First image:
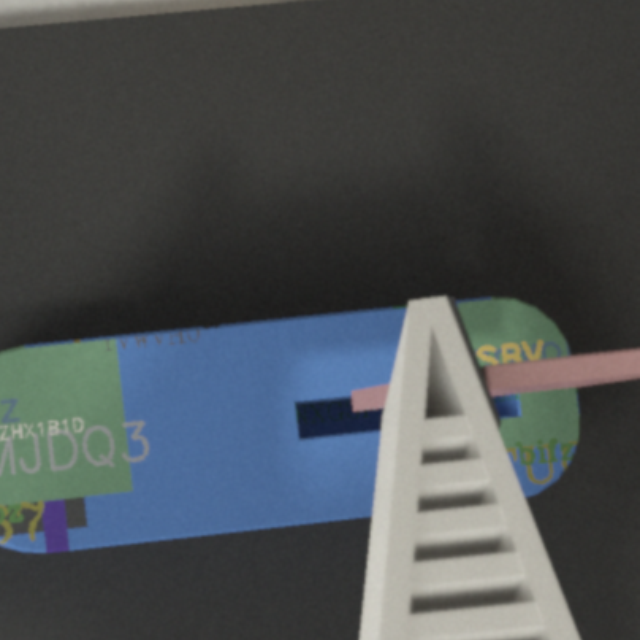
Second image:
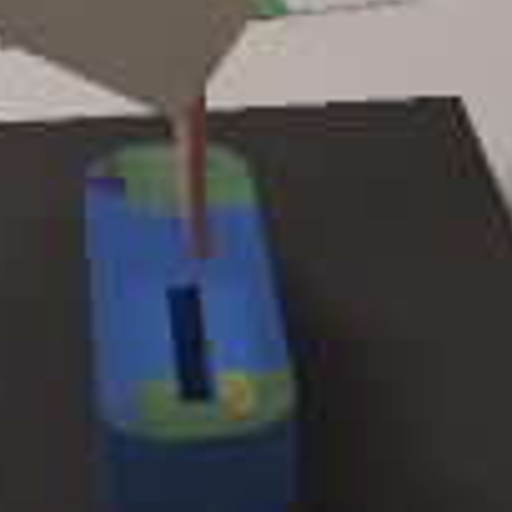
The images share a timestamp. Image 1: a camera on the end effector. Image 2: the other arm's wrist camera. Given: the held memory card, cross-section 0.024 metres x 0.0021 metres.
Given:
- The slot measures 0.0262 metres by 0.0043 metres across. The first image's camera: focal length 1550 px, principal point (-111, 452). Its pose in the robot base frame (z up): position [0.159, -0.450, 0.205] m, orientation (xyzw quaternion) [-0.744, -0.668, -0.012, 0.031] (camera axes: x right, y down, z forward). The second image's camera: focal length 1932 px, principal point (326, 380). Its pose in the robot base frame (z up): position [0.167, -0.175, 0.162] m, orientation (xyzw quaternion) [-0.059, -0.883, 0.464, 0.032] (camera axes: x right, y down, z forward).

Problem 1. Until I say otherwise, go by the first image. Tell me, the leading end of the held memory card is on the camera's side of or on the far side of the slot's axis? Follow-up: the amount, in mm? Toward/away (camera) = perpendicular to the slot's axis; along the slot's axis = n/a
camera's side, 1.1 mm
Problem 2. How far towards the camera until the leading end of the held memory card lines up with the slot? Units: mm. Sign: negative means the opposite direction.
-1.1
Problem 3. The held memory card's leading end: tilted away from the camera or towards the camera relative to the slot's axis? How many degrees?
0.0 degrees
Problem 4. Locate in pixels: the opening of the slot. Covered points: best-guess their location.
(408, 408)
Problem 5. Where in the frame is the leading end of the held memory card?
(462, 389)
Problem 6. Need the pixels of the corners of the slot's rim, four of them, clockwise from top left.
(296, 401), (515, 377), (519, 414), (300, 438)
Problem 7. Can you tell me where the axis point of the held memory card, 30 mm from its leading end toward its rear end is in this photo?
(612, 364)
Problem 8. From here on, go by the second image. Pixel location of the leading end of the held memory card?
(193, 211)
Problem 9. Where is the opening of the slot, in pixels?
(191, 341)
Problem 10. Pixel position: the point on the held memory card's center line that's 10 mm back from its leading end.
(190, 136)
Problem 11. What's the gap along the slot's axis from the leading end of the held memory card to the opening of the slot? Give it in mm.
17.7 mm
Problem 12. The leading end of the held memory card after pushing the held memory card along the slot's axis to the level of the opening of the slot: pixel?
(199, 335)
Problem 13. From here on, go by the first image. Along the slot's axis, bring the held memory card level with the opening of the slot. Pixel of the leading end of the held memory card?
(397, 400)
